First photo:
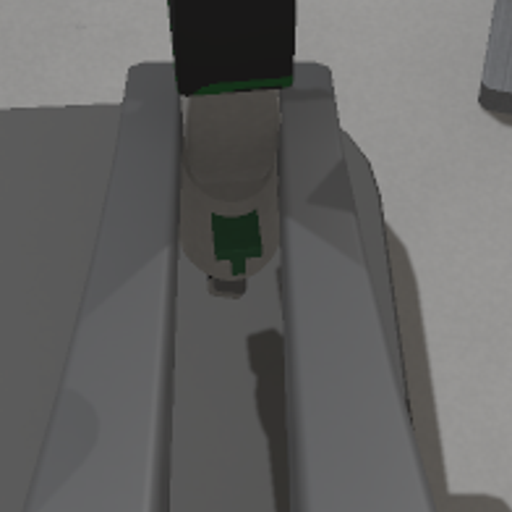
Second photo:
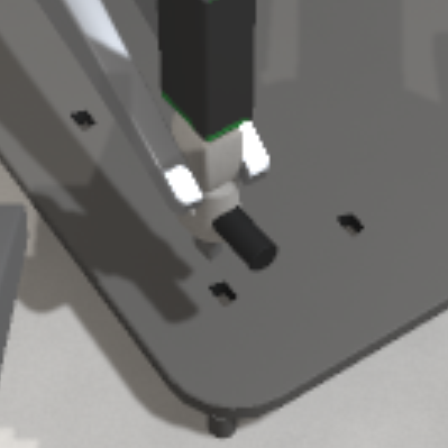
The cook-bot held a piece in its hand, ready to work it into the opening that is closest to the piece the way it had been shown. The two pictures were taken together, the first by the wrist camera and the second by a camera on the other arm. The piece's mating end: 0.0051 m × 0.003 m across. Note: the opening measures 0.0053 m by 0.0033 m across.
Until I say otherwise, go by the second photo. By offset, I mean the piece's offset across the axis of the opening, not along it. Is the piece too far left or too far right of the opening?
left
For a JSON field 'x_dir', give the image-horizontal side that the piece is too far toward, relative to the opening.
left
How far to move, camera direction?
3.6 mm toward the camera.
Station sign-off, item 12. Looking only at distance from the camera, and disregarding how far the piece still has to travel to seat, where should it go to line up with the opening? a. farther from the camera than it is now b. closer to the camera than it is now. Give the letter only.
b
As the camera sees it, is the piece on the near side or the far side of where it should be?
the far side
